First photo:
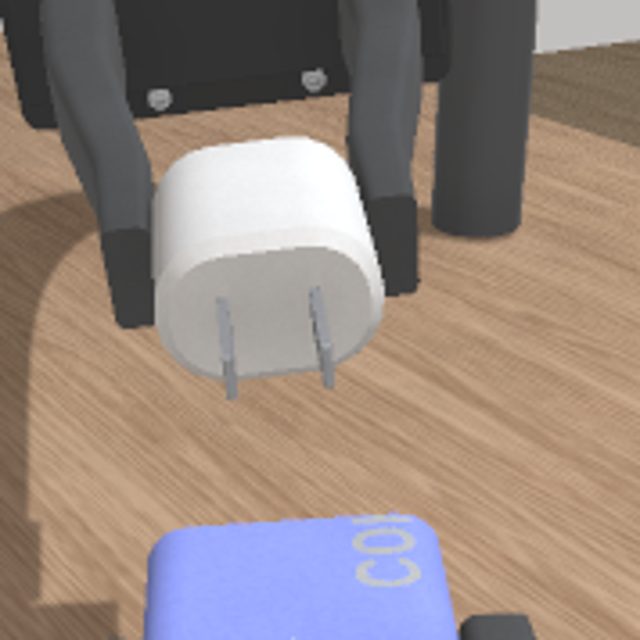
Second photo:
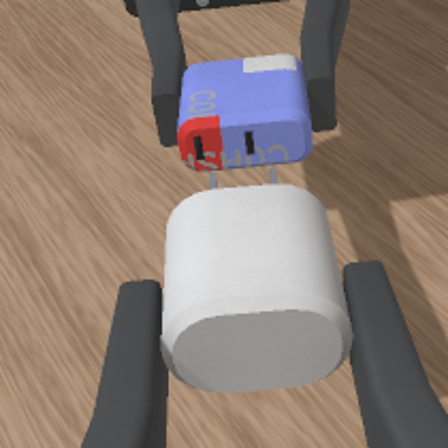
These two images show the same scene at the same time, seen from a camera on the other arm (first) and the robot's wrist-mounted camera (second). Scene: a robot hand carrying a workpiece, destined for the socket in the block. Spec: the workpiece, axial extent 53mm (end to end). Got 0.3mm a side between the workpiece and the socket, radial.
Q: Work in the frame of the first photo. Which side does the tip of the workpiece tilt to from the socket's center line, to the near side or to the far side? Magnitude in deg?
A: far side, 1 degree

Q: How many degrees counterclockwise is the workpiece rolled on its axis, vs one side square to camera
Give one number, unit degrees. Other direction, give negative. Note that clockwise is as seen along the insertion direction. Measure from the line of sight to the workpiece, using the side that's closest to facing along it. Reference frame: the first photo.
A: 1

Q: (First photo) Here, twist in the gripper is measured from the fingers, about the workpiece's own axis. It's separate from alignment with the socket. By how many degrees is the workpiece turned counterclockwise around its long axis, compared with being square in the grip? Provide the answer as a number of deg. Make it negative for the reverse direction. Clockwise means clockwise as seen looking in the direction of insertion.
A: 0

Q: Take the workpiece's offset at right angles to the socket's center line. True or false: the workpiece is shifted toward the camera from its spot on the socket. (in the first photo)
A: True

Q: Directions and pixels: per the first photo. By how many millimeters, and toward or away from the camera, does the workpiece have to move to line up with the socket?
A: 8.6 mm away from the camera.
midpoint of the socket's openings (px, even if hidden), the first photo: (338, 559)
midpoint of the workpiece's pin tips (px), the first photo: (279, 373)
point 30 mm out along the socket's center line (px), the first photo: (324, 428)
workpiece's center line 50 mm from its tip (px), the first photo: (256, 214)
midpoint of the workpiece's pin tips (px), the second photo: (243, 182)
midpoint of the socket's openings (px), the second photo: (224, 145)
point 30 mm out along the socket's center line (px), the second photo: (223, 216)
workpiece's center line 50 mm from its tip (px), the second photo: (256, 341)
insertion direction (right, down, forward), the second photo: [-0.02, -0.65, 0.76]
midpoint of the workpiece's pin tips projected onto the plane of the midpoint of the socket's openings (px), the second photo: (242, 112)
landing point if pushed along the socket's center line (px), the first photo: (287, 501)

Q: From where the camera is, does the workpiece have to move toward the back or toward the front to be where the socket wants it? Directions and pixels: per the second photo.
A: back

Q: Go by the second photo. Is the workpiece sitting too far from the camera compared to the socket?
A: No
